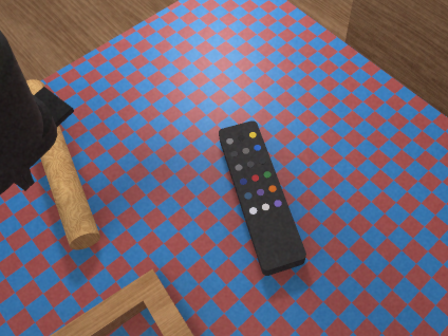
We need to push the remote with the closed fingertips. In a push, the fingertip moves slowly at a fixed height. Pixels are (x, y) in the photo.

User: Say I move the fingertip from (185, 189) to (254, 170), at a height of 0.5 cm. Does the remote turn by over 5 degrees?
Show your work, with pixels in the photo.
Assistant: In the photo, it goes mostly right.
The center of mass is at (259, 192).
The push's line passes above the center of mass.
Pushing right, above the center of mass, turns it clockwise.
Answer: Yes
